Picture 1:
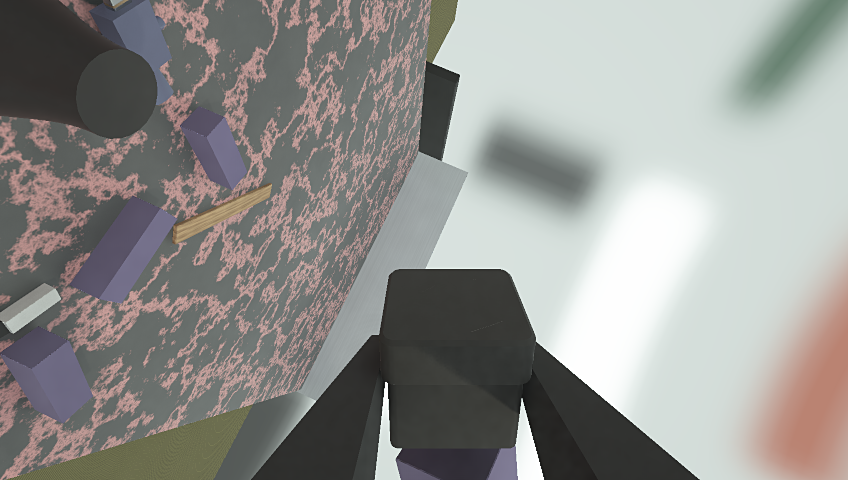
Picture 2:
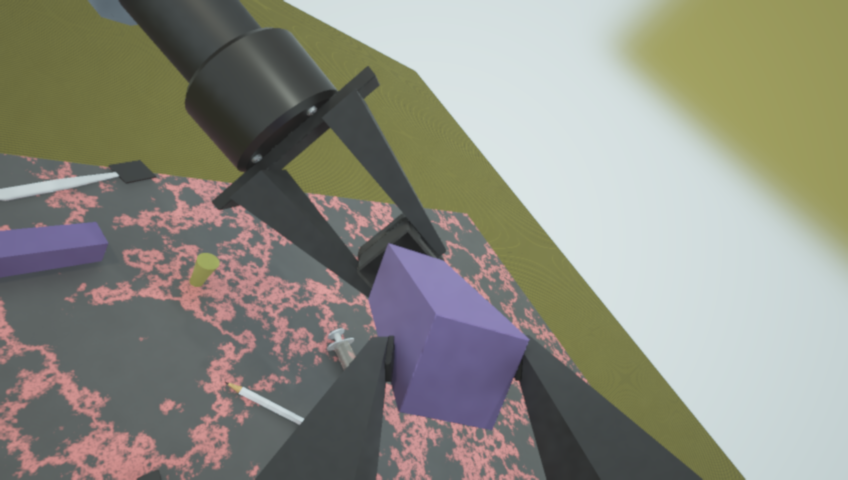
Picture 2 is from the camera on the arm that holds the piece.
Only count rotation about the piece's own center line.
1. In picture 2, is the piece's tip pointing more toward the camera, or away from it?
Away
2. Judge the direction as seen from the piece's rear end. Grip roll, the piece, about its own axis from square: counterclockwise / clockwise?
Clockwise
